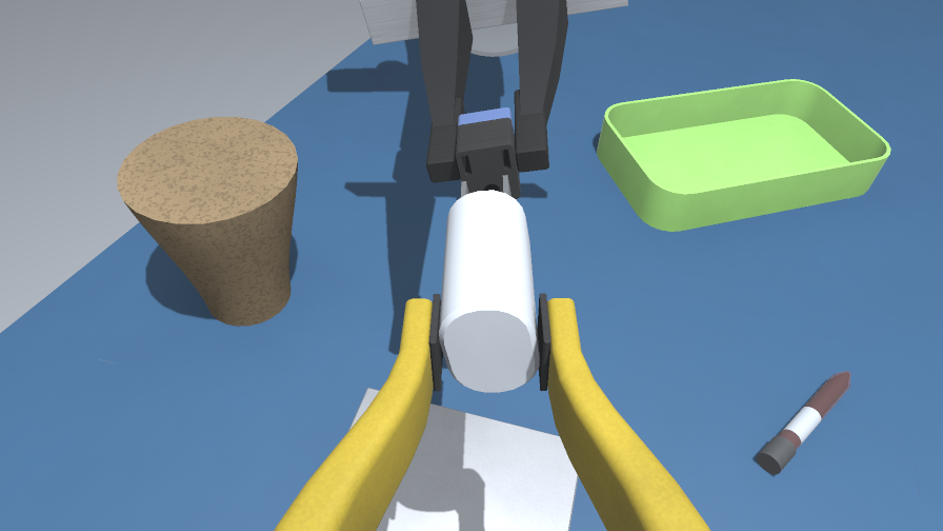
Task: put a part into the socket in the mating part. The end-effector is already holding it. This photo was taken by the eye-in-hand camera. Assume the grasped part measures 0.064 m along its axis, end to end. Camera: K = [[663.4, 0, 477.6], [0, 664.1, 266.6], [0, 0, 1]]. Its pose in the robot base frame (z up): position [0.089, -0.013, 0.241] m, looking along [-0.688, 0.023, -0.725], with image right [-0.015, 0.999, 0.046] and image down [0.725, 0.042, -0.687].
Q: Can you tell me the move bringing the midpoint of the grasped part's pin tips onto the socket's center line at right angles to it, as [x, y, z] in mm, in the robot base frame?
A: [-0.2, -0.1, 2.0]

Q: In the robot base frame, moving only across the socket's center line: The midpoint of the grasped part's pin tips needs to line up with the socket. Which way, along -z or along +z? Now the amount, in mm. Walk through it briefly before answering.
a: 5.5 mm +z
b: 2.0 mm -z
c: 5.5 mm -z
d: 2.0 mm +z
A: Move right ≈ 0.0 mm, along [-0.01, 1.00, 0.06]
Move farther from the camera ≈ -2.0 mm, along [0.11, 0.06, -0.99]
z: 0.0 × 0.06 + -2.0 × -0.99 = 2.0 mm
Answer: d

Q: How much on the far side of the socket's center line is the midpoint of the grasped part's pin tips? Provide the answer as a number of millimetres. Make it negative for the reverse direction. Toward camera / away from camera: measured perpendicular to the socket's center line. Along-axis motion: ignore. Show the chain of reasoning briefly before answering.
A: Leading end at (489, 200), socket at (488, 176)
Gap along the axis ≈ 10.6 mm
Pushed straight in, it lands at (488, 181)
Its miss has a component of 5.2 px farther from the camera
Scale that way ≈ 2.64 px/mm
Offset = 5.2 / 2.64 = 2.0 mm
Answer: 2.0

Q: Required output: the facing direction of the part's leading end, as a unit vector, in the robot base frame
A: [-0.99, 0.00, -0.11]

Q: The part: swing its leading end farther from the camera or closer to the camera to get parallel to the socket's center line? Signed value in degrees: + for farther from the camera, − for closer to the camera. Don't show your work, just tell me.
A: 0

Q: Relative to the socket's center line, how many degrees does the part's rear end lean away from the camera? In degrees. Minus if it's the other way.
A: 0

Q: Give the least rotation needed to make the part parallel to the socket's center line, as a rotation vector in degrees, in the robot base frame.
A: [0, 0, 0]

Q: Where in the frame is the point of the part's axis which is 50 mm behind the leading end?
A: (489, 311)

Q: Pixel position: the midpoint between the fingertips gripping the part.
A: (489, 318)

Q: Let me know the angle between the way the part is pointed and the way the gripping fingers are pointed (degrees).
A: 0°

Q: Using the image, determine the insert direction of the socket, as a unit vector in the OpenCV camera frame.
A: [0.01, -0.65, 0.76]

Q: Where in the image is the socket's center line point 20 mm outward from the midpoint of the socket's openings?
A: (489, 212)
